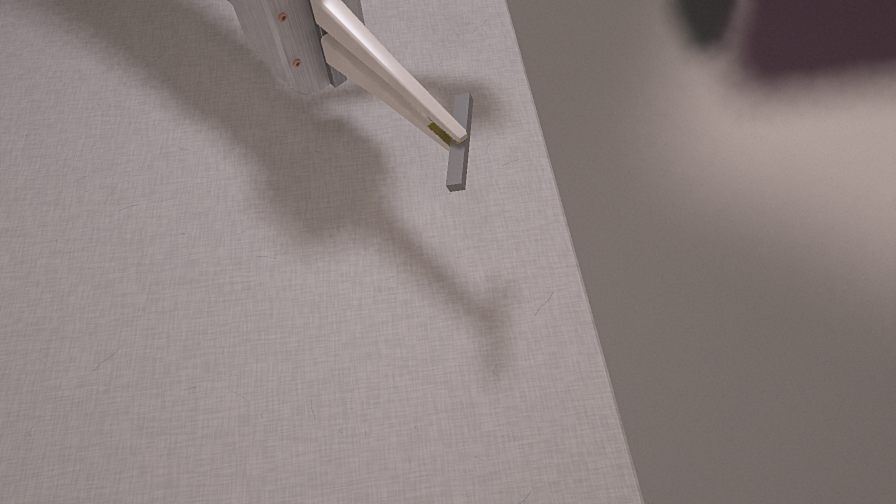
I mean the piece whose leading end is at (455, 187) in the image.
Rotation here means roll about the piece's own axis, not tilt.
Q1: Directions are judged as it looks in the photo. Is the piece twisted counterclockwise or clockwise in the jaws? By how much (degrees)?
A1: counterclockwise, 18 deg
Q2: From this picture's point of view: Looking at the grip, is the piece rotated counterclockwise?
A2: yes
